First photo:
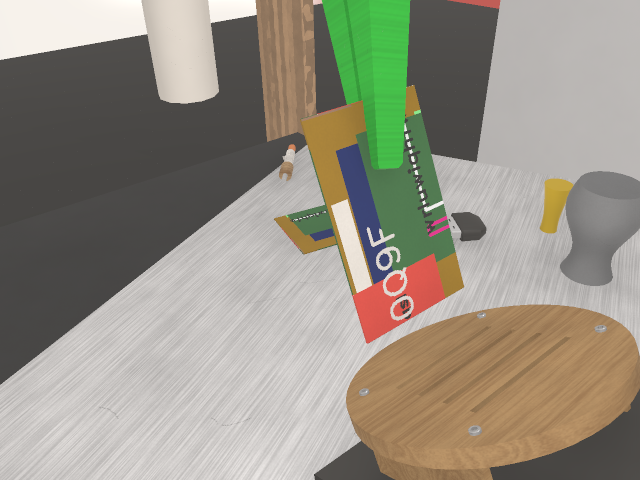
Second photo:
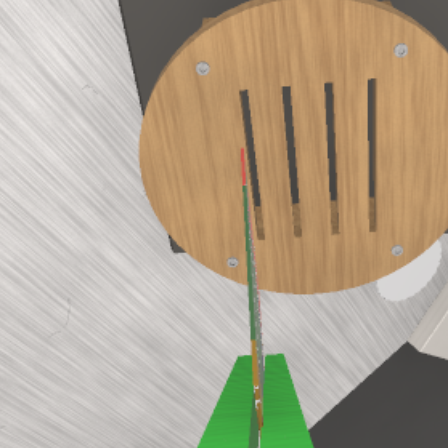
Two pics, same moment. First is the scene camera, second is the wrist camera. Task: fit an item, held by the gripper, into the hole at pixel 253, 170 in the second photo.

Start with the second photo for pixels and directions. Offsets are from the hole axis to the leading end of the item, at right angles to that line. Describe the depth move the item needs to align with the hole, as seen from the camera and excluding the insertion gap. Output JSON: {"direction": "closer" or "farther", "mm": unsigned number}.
{"direction": "closer", "mm": 6.7}
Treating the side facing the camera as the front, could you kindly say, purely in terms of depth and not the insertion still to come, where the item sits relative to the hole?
Behind it
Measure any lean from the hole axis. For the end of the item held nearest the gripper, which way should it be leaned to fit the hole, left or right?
left
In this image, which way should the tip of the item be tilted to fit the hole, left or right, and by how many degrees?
Right, 3 degrees
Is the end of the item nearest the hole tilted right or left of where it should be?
left
